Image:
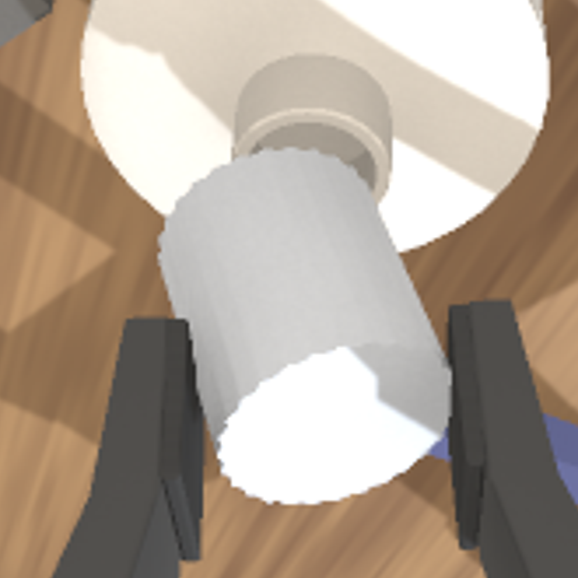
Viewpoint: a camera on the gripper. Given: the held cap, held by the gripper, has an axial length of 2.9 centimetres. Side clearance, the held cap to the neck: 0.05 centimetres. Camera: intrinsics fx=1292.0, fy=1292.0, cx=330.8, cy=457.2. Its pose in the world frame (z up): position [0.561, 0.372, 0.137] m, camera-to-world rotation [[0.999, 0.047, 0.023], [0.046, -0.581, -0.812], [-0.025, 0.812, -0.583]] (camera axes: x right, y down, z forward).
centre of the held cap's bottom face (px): (267, 236)
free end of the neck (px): (310, 174)
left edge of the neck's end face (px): (230, 169)
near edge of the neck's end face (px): (315, 110)
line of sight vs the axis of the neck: 42.1 degrees
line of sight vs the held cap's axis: 45.6 degrees
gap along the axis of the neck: 11.0 mm
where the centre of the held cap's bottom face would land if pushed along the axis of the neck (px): (272, 171)
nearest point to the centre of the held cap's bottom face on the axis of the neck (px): (307, 239)
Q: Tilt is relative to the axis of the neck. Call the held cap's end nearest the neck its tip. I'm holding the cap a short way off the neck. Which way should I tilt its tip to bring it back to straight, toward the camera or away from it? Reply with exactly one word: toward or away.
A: toward
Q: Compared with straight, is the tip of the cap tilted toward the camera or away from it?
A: The tip is tilted 1.7° away from the camera.
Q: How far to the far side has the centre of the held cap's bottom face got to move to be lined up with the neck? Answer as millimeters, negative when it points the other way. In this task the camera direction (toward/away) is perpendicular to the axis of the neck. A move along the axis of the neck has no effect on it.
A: +0.1
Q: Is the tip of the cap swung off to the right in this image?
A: No.
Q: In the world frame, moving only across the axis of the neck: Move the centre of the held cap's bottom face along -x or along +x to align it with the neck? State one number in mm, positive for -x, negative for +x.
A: -4.6
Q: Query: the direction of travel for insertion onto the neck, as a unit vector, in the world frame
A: [0.00, 0.00, -1.00]
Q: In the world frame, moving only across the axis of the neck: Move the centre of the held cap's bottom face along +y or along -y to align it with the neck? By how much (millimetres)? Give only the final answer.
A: 0.2 mm -y
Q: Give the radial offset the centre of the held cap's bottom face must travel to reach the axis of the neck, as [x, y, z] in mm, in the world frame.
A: [4.6, -0.2, 0.0]
